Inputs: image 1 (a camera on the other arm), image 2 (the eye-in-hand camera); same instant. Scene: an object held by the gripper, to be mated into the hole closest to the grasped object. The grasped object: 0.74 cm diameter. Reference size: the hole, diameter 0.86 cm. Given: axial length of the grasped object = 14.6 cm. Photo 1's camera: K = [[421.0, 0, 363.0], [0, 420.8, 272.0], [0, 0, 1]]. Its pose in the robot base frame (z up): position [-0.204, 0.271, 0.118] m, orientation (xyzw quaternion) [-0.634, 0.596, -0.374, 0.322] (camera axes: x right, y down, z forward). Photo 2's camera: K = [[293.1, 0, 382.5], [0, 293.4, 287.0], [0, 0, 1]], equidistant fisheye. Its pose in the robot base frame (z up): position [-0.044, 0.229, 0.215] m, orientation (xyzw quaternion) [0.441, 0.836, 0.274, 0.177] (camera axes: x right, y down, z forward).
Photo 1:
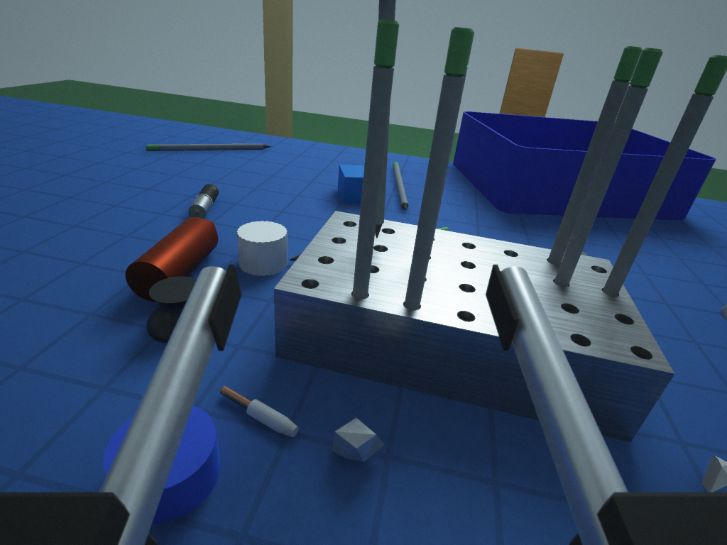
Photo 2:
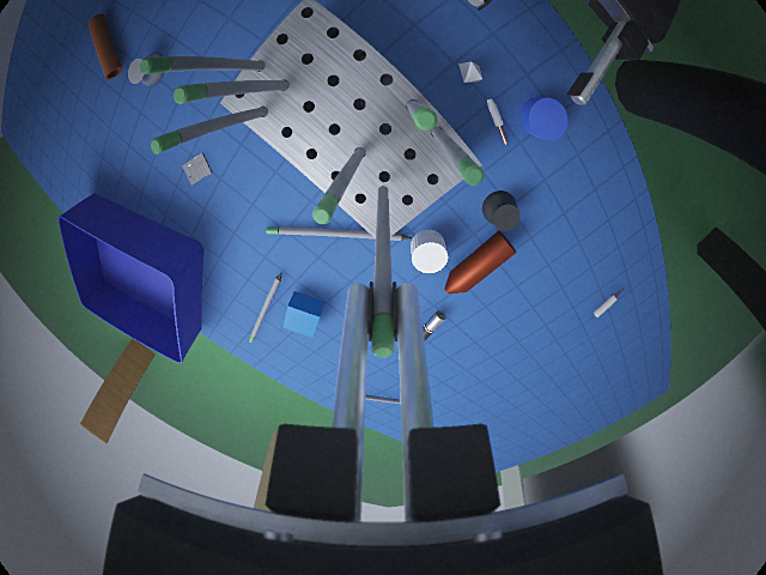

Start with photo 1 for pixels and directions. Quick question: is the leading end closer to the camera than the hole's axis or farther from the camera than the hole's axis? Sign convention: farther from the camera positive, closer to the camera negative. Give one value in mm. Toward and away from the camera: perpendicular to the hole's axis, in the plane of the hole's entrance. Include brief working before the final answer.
Photo 1: leading end at (376, 238), hole at (380, 248)
Photo 2: leading end at (383, 185), hole at (384, 176)
Let g be the gap along the axis, d the offset away from photo 1's camera, and s the offset to the right in photo 1
s ≈ -2.9 mm
In photo 1 it looks 5.8 mm out along the axis: 0.89 g + 0.46 d = 5.8
In photo 2 it looks 6.8 mm out along the axis: 0.28 g + 0.85 d - 0.45 s = 6.8
Solving: g = 3.8 mm, d = 5.2 mm
Answer: 5.2
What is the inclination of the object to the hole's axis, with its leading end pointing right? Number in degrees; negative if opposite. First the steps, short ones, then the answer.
Leading end at (376, 238)
50 mm back along its center line: (380, 152)
If it were straight, that would be at (387, 152)
The difference has a component of 6.4 px left
At about 1.91 px/mm, that's 6.4 / 1.91 = 3.4 mm
Its back end leans asin(3.4 / 50) = 4° that way, so its leading end points right
Answer: 4
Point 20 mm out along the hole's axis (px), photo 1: (384, 216)
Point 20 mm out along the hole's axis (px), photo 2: (382, 185)
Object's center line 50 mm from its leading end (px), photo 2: (383, 215)
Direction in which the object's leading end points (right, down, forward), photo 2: [0.00, -0.64, 0.76]
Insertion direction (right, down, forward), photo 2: [0.05, -0.61, 0.79]
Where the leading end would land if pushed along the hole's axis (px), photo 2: (383, 184)
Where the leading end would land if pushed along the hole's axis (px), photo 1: (376, 243)
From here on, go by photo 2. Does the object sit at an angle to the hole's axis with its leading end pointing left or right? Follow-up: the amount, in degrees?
Left, 3°
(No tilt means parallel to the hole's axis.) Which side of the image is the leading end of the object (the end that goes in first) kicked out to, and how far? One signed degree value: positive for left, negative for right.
3°
